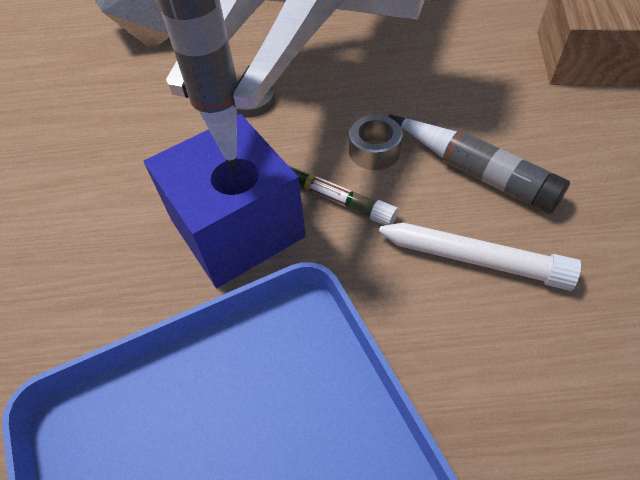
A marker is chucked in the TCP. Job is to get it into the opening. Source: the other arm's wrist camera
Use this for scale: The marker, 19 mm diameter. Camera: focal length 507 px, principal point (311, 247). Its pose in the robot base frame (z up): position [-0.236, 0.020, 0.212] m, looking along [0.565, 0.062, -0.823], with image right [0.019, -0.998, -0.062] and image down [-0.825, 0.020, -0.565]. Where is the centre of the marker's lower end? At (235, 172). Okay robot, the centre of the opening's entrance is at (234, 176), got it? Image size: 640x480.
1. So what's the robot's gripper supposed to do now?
Shift the marker 1.0 mm to the near side. Then guide it straight in.
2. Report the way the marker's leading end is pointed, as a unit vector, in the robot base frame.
[0.00, 0.00, -1.00]
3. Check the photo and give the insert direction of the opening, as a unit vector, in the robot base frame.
[0.00, 0.00, -1.00]
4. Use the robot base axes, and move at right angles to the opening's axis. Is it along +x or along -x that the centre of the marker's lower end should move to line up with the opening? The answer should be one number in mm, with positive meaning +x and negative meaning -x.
-1.1
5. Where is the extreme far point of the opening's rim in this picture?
(230, 159)
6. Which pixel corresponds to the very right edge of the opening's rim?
(258, 170)
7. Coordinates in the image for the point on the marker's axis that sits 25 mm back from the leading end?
(223, 129)
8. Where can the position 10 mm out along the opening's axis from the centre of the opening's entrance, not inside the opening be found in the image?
(230, 160)
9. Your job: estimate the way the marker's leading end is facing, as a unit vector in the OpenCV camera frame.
[0.06, 0.57, 0.82]
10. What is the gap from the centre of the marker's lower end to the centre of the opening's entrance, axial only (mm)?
1.4
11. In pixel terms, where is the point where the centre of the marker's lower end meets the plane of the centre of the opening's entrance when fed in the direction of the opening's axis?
(235, 174)
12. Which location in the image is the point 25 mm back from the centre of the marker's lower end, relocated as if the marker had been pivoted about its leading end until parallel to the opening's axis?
(223, 130)
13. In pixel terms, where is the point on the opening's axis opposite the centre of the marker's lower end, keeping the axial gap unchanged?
(234, 174)
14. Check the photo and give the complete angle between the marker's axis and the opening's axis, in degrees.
0
